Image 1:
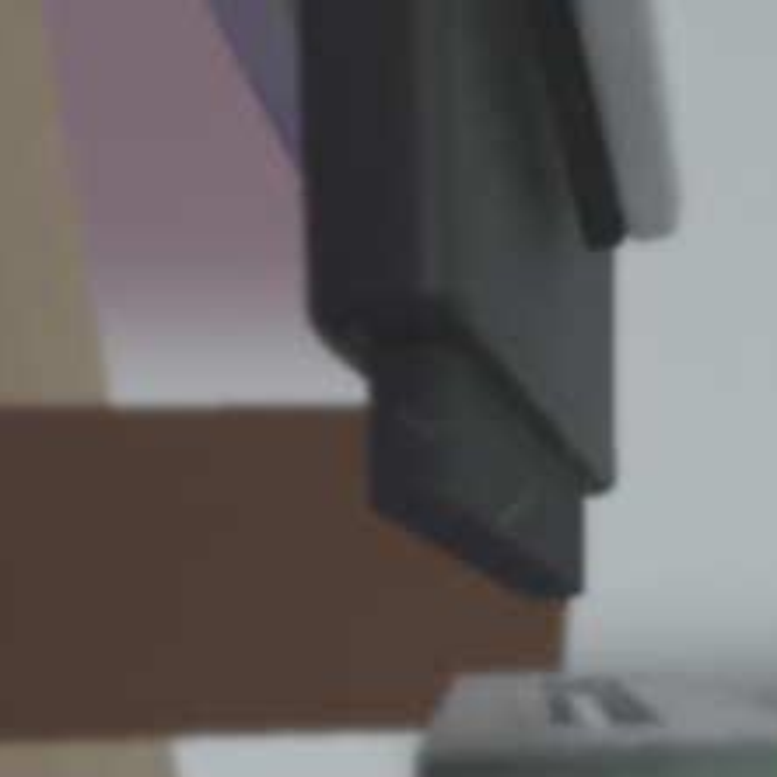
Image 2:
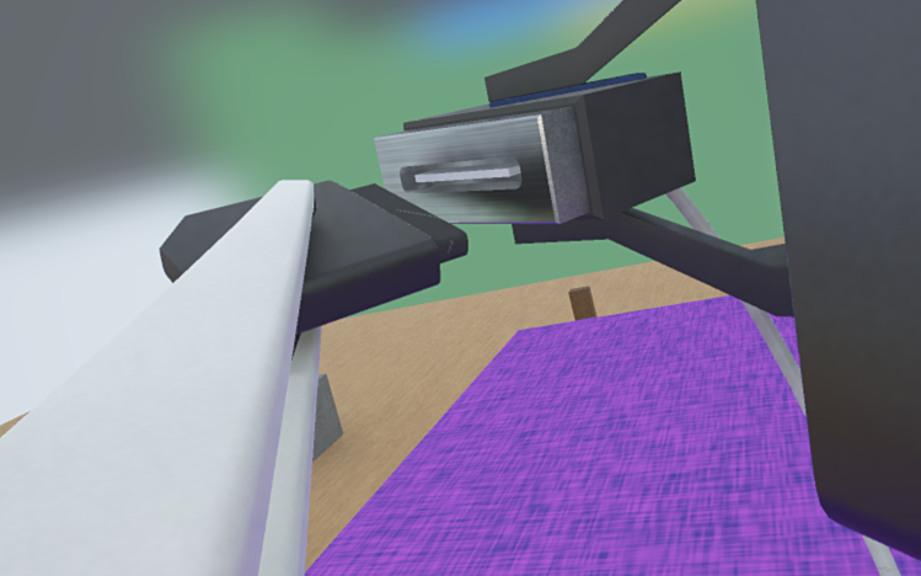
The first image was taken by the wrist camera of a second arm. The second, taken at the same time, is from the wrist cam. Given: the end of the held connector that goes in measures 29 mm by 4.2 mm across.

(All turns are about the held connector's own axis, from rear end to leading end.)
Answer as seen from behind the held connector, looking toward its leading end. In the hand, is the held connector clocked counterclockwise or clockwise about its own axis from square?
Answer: Counterclockwise
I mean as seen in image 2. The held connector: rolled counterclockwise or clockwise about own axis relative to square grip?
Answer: Counterclockwise
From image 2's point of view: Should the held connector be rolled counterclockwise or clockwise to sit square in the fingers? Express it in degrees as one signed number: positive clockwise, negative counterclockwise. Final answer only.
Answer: 3
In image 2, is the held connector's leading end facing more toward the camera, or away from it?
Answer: Away
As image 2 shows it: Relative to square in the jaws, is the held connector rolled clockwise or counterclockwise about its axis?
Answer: Counterclockwise
